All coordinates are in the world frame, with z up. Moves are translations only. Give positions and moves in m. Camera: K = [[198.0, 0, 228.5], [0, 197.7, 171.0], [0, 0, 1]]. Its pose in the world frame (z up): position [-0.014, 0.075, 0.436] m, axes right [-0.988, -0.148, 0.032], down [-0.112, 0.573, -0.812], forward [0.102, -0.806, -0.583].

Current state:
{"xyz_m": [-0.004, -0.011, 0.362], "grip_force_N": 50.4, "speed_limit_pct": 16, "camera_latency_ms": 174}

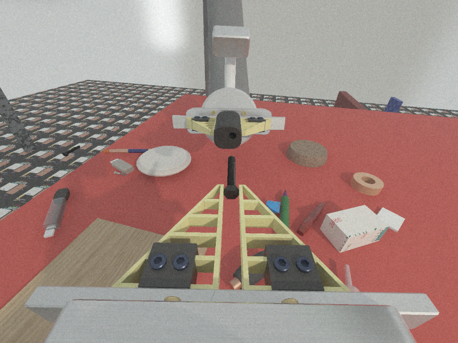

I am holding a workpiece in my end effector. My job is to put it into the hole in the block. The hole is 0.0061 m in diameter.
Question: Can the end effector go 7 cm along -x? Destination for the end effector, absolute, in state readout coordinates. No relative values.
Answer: [-0.074, -0.011, 0.362]

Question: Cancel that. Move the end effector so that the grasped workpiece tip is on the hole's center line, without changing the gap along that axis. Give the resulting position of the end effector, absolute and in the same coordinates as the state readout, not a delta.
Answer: [-0.005, -0.011, 0.362]
